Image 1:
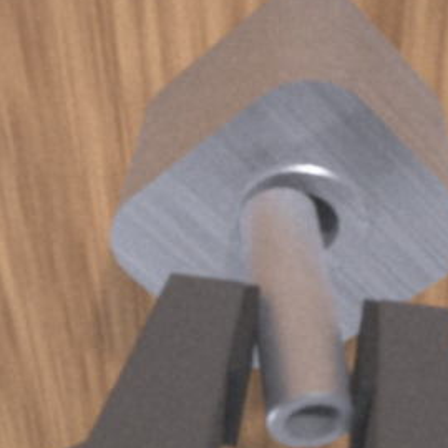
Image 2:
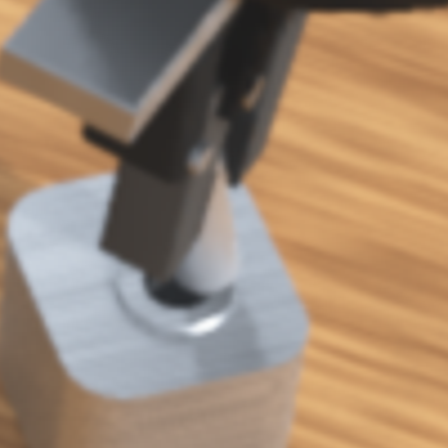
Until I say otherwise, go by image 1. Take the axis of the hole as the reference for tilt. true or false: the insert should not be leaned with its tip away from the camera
false

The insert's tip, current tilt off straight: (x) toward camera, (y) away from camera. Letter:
x

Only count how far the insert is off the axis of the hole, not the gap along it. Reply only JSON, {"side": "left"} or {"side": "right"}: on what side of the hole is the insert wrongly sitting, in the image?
{"side": "left"}

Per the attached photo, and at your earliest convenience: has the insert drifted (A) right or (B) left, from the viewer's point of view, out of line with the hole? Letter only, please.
B

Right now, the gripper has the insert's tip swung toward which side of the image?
Left

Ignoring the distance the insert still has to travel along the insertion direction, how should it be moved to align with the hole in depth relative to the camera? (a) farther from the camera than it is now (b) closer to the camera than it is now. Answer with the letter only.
a
